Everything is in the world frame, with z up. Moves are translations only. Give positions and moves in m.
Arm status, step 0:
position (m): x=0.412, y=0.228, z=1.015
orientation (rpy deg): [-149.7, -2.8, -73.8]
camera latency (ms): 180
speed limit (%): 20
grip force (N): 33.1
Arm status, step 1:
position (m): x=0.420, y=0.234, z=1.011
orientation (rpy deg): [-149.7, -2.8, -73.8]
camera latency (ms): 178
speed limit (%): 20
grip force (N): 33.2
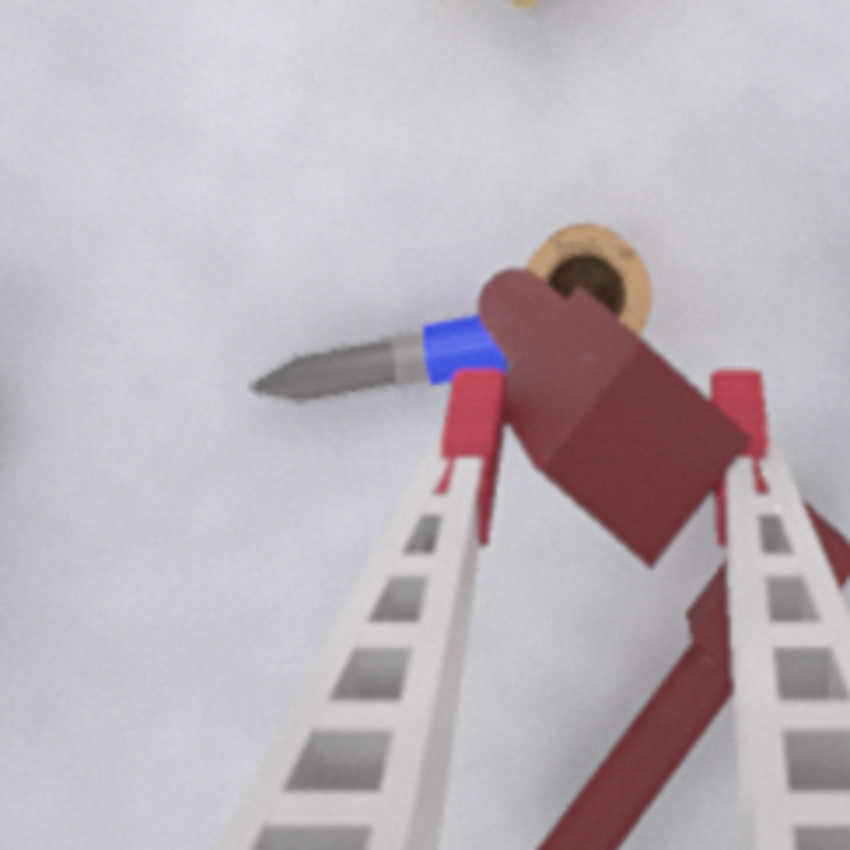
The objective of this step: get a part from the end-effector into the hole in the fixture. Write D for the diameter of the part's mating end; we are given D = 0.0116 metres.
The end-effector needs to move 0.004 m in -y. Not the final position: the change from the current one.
x=0.000, y=-0.004, z=0.000

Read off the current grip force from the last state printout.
33.2 N

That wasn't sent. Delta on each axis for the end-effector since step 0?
x=0.008, y=0.006, z=-0.004
